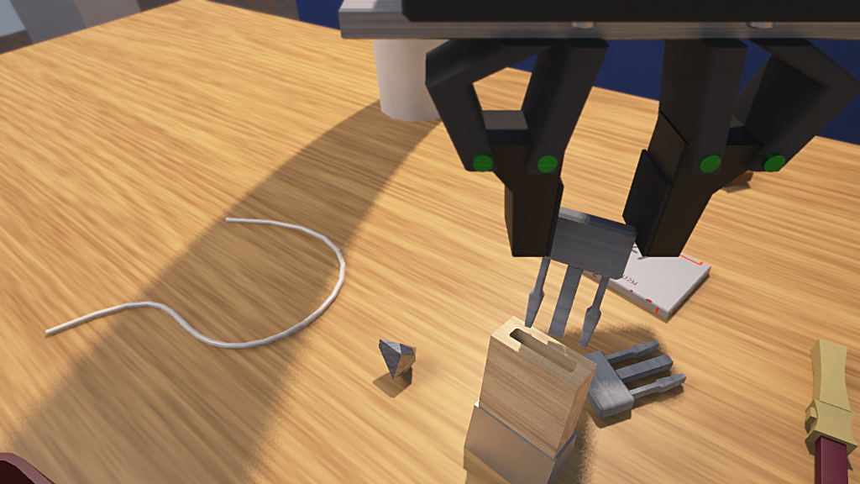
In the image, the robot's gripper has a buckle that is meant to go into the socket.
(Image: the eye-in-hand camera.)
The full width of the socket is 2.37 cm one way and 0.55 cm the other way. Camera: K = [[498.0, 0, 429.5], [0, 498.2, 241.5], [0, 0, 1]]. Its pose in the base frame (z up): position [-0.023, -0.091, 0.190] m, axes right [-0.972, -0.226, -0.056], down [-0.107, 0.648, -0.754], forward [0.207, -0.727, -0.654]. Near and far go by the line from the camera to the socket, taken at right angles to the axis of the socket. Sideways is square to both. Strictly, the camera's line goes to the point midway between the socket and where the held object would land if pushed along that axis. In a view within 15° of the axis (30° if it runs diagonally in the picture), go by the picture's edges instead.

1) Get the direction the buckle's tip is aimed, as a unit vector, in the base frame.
[0.13, 0.29, -0.95]

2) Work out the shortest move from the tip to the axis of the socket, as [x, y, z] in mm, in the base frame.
[3.2, 4.0, 0.9]

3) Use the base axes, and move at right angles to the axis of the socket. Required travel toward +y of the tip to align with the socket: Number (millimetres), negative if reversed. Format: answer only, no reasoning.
4

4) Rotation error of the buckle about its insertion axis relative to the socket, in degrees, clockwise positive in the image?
-16

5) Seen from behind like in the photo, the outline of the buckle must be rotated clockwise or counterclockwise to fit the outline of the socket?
clockwise

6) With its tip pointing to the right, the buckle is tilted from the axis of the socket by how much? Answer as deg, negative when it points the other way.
-1

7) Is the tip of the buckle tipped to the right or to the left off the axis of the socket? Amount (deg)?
Left, 1 deg

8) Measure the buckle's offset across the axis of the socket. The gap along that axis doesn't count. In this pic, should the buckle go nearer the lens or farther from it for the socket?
Nearer

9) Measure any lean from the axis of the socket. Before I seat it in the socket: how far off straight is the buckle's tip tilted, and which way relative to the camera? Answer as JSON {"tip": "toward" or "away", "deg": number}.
{"tip": "toward", "deg": 8}

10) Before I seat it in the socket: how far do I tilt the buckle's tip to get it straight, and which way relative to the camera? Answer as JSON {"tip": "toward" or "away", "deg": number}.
{"tip": "away", "deg": 8}

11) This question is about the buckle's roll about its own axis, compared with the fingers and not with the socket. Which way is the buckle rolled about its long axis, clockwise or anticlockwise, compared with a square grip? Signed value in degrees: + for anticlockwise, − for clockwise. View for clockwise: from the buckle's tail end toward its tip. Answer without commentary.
-25

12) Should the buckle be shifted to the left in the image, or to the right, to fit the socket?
It should be shifted to the left.

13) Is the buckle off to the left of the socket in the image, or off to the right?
It's off to the right.

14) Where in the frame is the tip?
(555, 333)

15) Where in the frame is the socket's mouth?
(542, 349)

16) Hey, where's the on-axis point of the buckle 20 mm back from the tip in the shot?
(571, 281)

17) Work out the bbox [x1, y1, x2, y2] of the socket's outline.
[507, 327, 579, 373]

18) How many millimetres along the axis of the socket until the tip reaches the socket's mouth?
4 mm

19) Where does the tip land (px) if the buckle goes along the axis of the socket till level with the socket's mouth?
(553, 342)

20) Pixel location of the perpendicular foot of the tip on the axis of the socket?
(545, 340)

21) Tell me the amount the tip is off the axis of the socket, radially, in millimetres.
5 mm
